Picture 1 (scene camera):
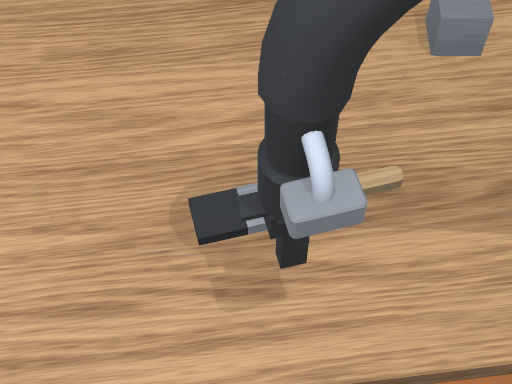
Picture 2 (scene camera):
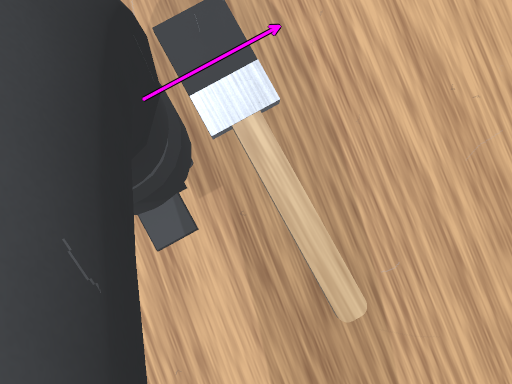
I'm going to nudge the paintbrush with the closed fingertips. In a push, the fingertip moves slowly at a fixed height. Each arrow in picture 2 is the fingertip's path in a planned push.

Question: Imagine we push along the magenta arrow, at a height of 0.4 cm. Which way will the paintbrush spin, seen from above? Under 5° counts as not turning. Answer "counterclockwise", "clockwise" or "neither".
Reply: clockwise
